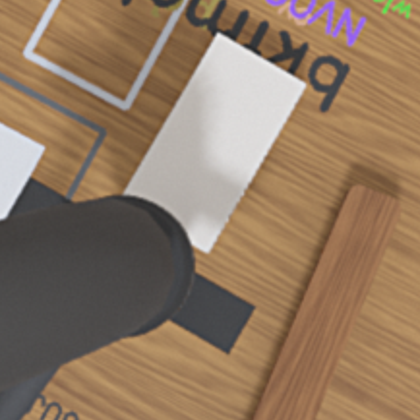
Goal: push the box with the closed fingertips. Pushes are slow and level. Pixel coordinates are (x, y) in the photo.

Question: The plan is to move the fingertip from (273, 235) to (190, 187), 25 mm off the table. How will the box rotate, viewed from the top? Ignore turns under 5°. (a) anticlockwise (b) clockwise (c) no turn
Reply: b
